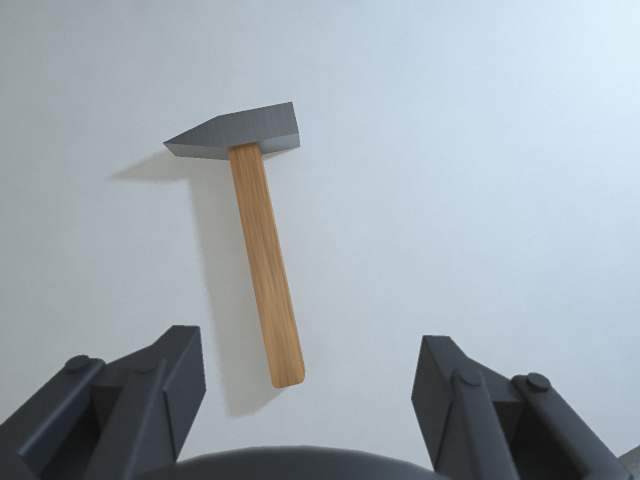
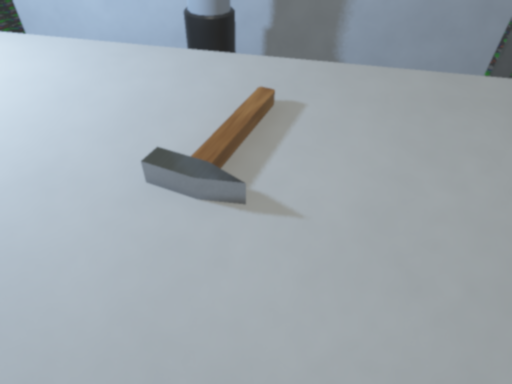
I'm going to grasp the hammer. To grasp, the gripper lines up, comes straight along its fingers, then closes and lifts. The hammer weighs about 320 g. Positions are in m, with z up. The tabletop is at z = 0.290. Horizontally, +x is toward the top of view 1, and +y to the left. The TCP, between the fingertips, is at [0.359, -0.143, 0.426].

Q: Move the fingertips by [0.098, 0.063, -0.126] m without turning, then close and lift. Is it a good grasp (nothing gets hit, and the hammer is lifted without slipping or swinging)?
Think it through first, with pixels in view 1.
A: Open fingertips: [174, 174] and [264, 178]
Their height above the table: 0.010 m
Way in: a finger hits the hammer at [262, 200].
Answer: No

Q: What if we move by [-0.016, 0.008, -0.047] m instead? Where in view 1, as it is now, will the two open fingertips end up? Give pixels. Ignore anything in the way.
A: [217, 378] and [364, 383]

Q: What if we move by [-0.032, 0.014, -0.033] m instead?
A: [187, 433] and [354, 439]

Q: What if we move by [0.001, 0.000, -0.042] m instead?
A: [235, 337] and [386, 343]
